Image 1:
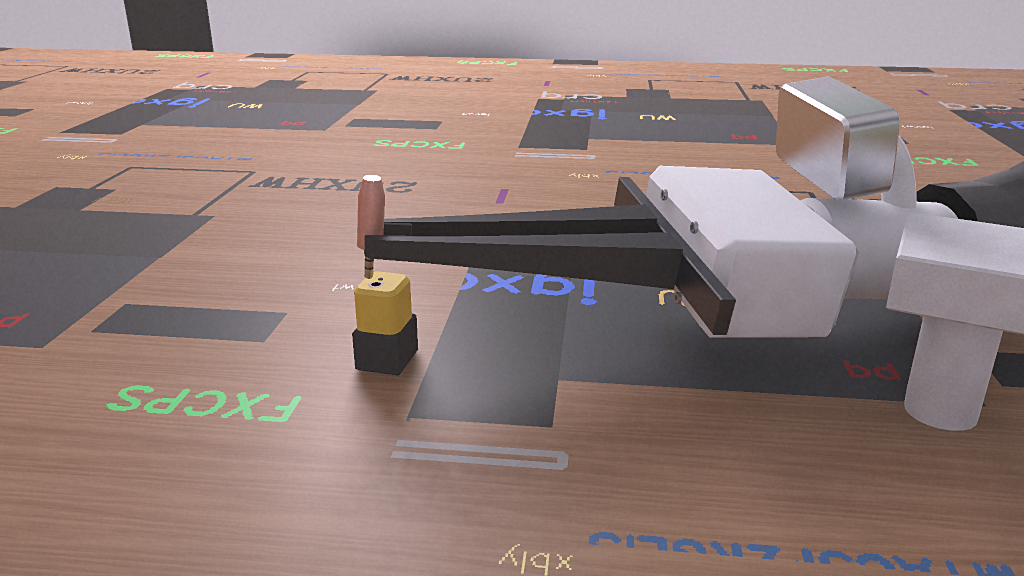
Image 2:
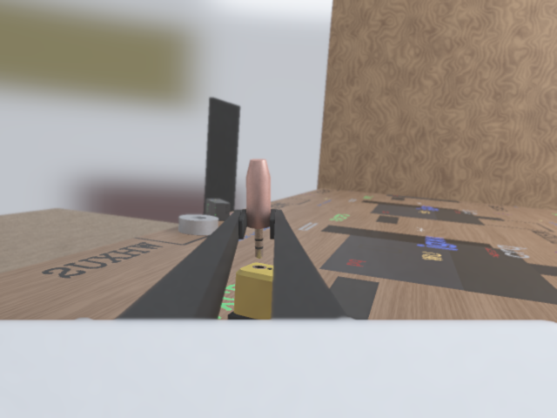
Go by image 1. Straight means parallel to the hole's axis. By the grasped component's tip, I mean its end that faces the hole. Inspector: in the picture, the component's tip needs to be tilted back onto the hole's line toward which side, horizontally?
Right
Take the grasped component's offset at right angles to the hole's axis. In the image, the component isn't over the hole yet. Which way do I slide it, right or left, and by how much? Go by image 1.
Right, 2.7 mm
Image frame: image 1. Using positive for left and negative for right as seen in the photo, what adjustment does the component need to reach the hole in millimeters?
-2.7 mm
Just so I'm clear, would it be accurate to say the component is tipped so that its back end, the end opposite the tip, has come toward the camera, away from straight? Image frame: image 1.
Yes
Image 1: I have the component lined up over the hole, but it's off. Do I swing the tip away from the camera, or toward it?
Toward the camera.
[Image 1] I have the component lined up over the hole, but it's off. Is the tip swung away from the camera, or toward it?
Away from the camera.
